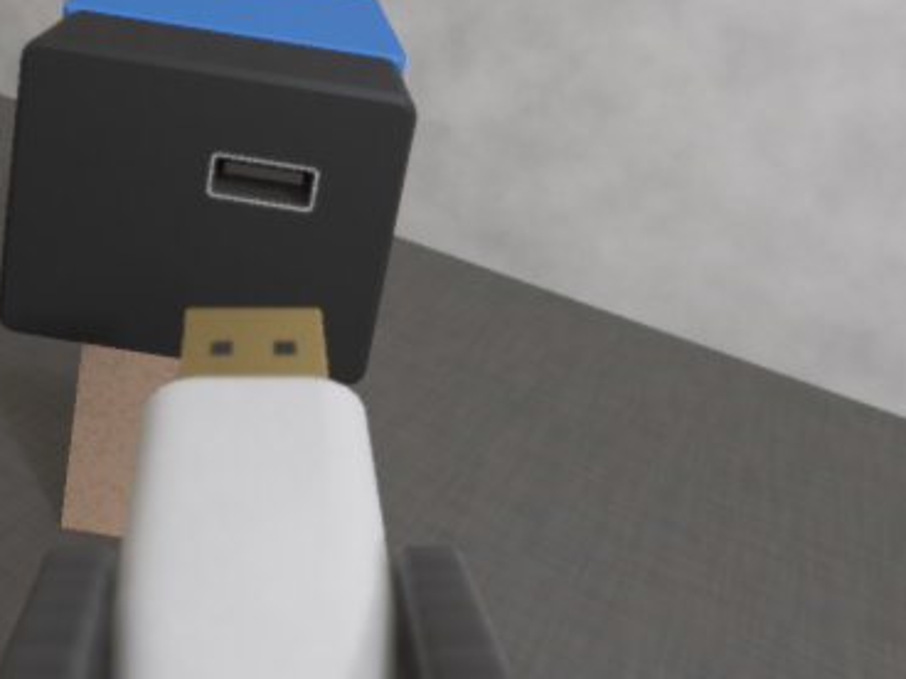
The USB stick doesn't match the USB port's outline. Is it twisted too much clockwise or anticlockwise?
anticlockwise
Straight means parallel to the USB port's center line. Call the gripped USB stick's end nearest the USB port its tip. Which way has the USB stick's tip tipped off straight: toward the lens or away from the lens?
Toward the lens, by 9°.
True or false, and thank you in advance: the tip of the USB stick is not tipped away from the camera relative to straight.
True
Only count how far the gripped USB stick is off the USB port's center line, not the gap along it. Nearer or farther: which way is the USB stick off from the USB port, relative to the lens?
Farther
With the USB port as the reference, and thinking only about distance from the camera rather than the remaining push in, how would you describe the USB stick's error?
Further from the camera than the target
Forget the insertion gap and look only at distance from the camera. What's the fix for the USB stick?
Move it toward the camera.
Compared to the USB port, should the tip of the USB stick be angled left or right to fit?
Right.
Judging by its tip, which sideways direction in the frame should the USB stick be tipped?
Right
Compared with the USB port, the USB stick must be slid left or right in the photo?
Left
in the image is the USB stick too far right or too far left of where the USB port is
too far right
